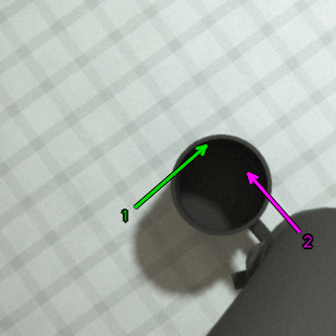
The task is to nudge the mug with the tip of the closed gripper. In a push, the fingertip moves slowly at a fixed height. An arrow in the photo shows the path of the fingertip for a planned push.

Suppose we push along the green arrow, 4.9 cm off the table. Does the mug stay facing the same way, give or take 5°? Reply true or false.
false
